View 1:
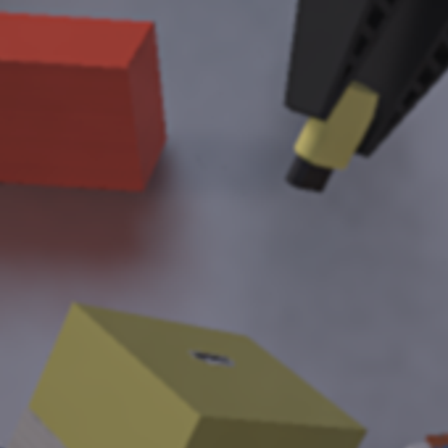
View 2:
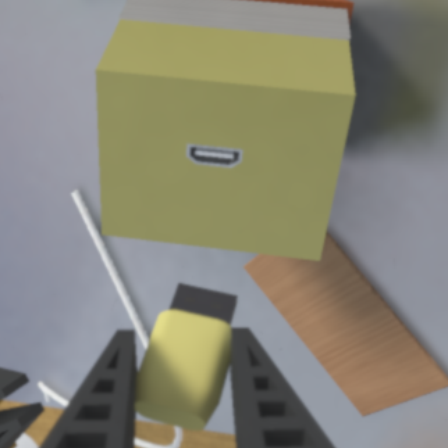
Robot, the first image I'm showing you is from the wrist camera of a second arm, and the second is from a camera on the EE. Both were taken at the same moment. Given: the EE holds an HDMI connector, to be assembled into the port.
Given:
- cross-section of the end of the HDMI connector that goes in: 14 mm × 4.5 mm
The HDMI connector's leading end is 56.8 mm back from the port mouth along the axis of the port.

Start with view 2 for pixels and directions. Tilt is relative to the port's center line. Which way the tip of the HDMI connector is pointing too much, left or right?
It points too much to the right.
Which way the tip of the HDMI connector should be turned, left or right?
It should be turned to the left.
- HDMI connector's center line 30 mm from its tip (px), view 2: (171, 409)
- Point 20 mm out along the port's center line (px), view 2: (206, 197)
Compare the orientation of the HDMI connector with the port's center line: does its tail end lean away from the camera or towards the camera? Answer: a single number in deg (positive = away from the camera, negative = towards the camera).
9
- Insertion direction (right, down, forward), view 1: [-0.46, 0.86, 0.24]
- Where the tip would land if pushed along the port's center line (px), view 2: (227, 156)
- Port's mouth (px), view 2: (214, 156)
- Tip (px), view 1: (305, 187)
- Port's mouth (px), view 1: (213, 359)
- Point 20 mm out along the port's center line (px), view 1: (242, 299)
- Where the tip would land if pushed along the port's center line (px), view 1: (222, 359)
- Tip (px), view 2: (207, 294)
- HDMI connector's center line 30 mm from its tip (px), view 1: (354, 91)
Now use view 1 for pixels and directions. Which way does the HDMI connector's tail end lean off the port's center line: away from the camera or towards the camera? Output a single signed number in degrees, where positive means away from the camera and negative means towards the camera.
-12
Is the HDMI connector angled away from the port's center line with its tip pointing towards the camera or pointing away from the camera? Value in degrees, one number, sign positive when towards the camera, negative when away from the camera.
-12
